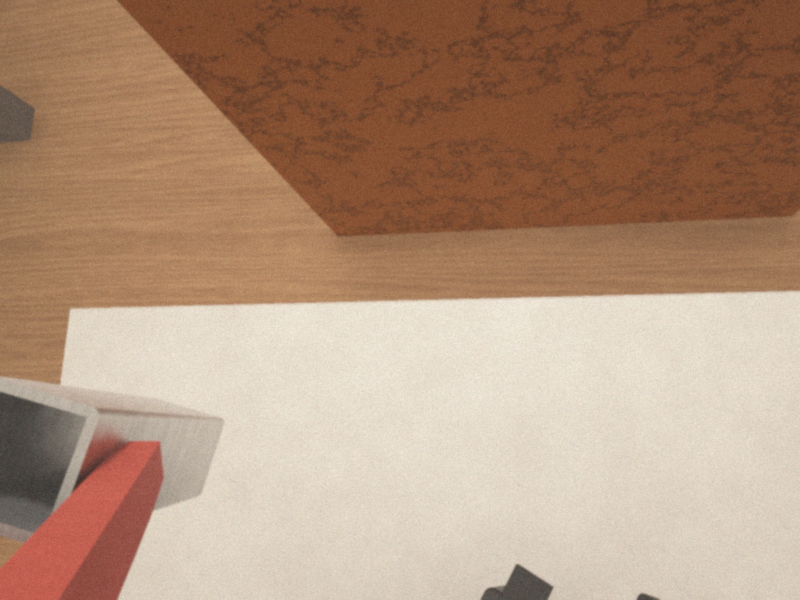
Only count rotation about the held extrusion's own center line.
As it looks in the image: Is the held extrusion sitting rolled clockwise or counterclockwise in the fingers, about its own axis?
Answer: Clockwise
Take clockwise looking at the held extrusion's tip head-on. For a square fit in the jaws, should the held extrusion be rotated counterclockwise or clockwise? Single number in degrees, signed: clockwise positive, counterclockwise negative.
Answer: 15.6
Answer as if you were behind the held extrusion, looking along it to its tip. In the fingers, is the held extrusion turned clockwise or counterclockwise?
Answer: Clockwise
